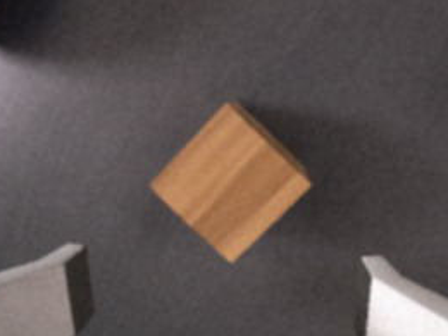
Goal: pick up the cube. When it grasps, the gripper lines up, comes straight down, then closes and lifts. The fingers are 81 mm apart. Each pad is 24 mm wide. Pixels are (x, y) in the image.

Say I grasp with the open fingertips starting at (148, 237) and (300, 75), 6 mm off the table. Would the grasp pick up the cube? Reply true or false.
true
